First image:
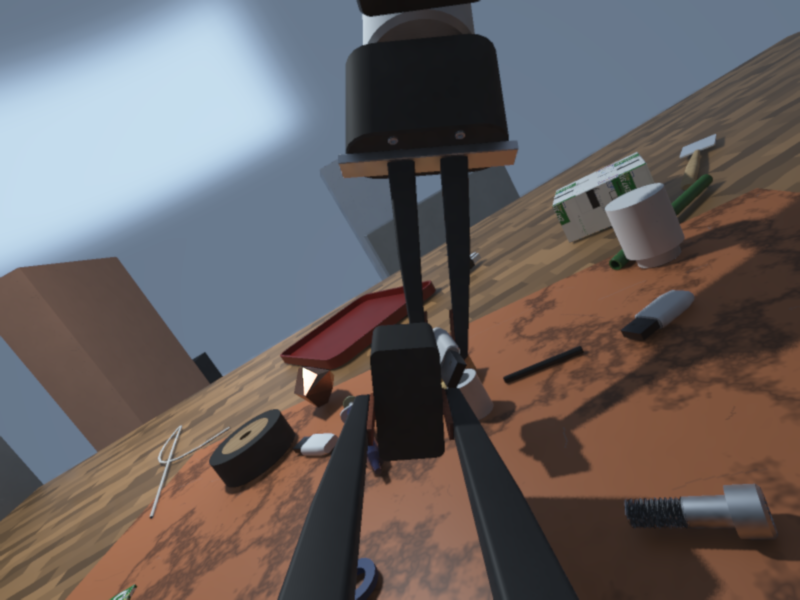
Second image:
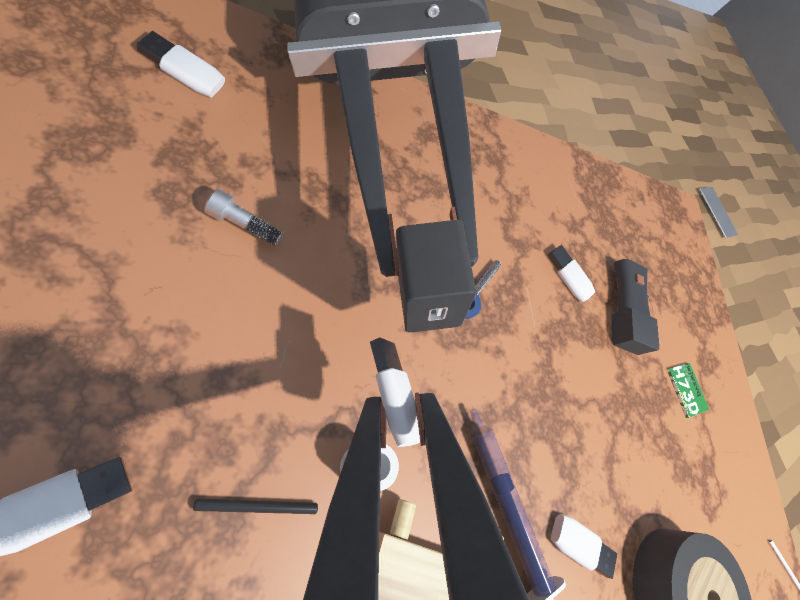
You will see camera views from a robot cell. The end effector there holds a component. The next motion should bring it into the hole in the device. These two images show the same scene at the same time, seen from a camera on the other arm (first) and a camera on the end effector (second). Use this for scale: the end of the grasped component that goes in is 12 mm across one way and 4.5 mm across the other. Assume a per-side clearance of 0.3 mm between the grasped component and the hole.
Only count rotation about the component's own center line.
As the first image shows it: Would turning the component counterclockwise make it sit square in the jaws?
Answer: Yes
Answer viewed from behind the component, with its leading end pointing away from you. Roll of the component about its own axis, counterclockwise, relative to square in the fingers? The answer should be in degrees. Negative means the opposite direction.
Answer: 25.0
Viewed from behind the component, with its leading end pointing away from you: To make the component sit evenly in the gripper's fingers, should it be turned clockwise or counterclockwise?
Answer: Clockwise
